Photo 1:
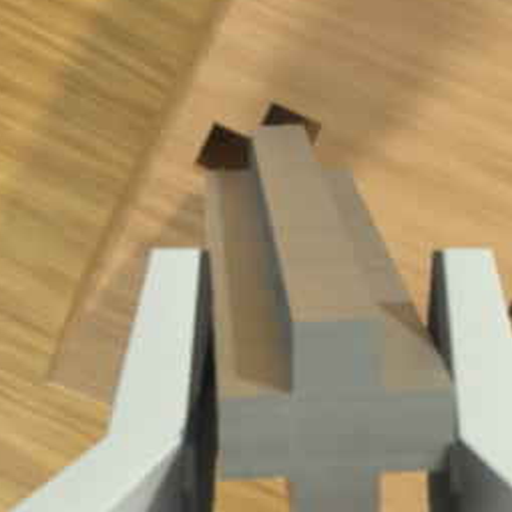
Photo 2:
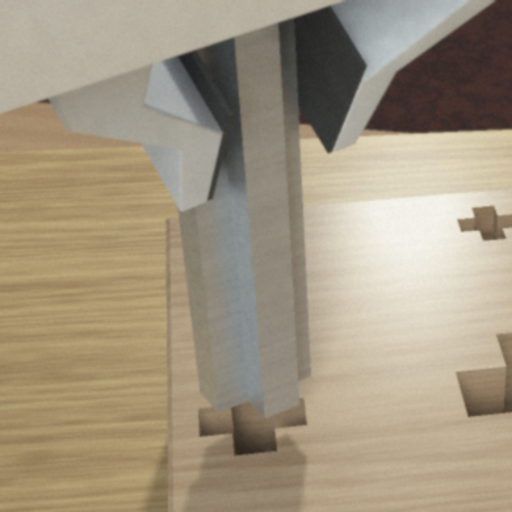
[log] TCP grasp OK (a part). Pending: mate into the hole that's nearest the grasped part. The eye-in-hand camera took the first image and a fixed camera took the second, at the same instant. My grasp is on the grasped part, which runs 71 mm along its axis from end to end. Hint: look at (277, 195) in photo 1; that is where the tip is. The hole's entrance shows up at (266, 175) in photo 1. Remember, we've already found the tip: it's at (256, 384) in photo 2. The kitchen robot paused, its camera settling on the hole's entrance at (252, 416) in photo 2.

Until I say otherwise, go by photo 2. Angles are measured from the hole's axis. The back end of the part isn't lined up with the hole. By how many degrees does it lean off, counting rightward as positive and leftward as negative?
+2°
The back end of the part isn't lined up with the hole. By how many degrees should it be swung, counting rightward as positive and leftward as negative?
-2°
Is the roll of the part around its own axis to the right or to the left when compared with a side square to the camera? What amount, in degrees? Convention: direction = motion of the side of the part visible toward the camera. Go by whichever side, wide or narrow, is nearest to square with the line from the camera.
right, 26°
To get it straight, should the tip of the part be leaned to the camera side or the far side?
Lean it 3° to the far side.
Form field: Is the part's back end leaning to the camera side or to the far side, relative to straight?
The back end leans 3° to the far side.
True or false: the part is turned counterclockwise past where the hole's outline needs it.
True
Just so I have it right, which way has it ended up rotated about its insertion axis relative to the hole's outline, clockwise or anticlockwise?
Anticlockwise
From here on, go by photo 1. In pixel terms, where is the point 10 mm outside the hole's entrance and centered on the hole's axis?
(267, 198)
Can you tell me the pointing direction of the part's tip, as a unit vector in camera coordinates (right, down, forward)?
[-0.10, -0.13, 0.99]
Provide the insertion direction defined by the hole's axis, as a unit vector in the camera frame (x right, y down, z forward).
[-0.04, -0.17, 0.98]
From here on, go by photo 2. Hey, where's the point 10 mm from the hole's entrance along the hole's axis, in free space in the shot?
(247, 373)
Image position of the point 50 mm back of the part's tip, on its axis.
(233, 114)
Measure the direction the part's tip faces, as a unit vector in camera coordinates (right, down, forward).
[-0.04, 0.78, 0.62]
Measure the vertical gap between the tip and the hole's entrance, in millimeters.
7.4 mm
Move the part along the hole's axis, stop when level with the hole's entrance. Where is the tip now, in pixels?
(260, 415)
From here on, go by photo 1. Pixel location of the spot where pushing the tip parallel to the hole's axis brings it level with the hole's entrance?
(276, 178)
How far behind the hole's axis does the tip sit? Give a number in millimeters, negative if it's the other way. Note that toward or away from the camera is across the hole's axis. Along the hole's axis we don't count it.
0.5
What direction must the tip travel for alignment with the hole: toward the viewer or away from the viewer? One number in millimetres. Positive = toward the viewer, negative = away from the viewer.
0.5
